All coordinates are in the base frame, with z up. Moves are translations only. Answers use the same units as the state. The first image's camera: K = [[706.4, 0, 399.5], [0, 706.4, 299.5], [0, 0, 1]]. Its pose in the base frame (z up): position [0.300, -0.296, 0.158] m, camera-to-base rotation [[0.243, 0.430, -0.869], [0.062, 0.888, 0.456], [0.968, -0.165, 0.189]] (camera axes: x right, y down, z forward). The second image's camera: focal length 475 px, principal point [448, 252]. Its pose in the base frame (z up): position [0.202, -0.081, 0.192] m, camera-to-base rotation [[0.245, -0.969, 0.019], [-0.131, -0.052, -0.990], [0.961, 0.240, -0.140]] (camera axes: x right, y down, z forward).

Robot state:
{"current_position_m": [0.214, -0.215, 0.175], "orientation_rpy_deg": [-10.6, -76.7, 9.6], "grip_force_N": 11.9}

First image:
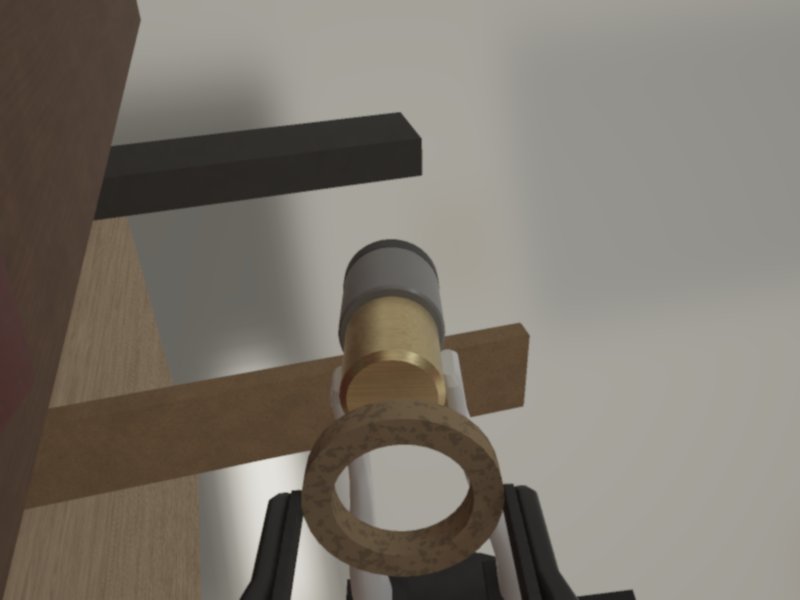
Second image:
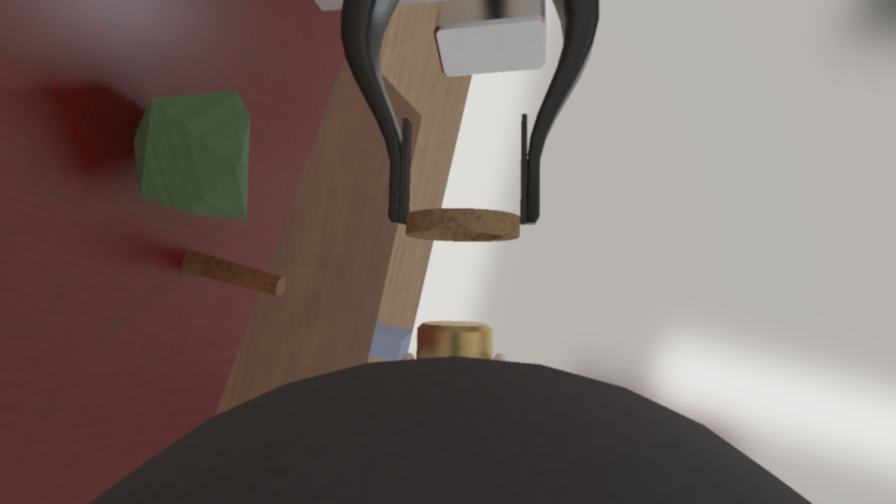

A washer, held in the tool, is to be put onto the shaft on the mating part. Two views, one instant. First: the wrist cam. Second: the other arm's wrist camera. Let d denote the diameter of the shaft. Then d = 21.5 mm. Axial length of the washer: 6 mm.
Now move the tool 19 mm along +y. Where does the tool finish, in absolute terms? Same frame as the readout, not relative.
[0.214, -0.196, 0.175]
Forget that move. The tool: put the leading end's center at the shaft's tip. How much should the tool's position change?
[-0.024, 0.001, 0.004]
